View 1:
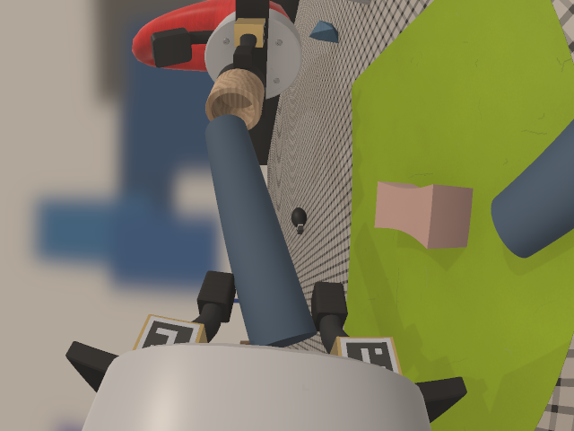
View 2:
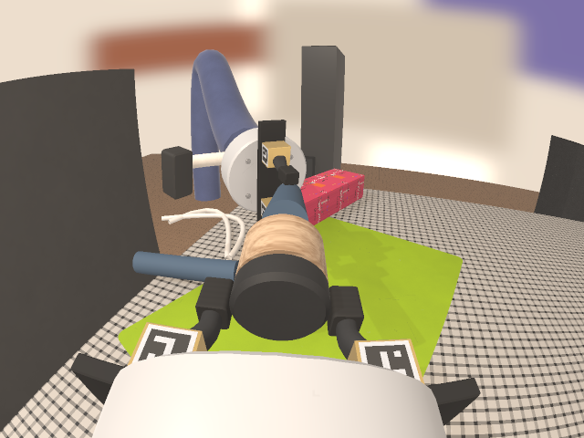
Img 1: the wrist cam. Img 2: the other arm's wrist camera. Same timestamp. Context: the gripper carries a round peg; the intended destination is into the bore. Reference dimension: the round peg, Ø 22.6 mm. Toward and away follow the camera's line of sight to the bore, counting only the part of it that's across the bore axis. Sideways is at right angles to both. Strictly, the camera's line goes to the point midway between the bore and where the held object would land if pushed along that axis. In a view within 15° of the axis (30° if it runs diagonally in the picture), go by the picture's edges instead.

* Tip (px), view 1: [226, 131]
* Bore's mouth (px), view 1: [232, 111]
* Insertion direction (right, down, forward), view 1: [0.02, -0.82, 0.57]
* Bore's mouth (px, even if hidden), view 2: [283, 248]
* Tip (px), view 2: [284, 223]
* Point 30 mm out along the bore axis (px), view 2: [286, 213]
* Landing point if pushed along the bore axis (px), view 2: [283, 247]
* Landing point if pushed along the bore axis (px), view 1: [232, 111]
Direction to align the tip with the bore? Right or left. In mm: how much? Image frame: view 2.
Right, 0.2 mm
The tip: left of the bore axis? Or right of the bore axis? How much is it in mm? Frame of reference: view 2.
Left, 0.2 mm
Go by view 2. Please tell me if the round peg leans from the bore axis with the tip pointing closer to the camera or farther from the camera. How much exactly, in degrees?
Closer, 19°
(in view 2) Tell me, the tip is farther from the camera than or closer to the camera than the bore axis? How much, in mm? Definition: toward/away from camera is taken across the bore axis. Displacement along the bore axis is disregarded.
Closer, 0.3 mm
